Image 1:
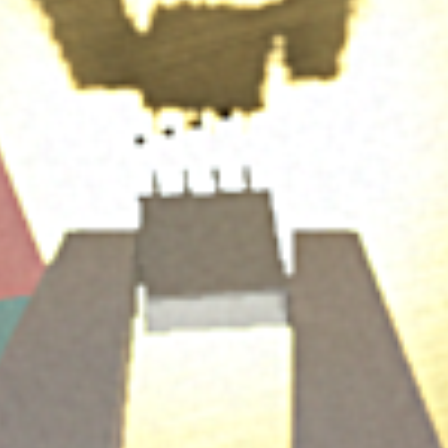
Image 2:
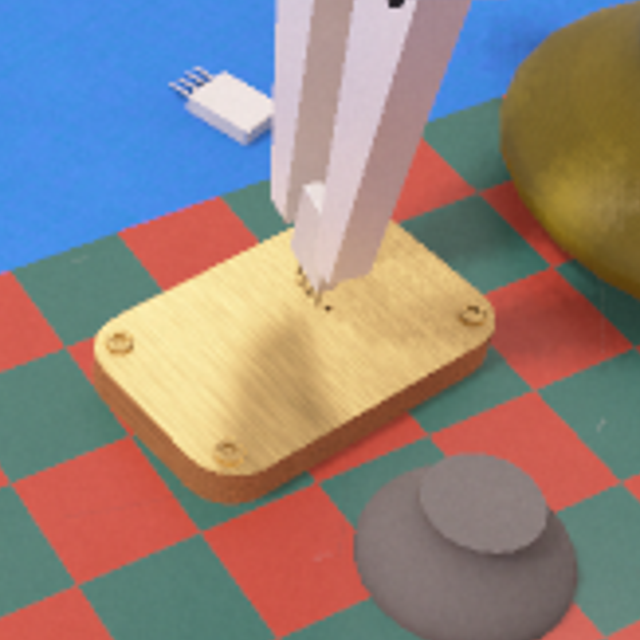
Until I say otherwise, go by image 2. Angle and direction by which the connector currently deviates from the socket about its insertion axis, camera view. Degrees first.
17° clockwise
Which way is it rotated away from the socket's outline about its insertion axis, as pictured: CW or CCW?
CW
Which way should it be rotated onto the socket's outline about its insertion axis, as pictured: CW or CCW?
CCW
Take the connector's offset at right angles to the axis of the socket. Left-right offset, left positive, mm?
1 mm
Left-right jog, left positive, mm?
-1 mm
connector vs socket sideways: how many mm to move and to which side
1 mm, right
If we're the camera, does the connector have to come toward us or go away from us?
away from us
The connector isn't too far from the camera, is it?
No, it isn't.
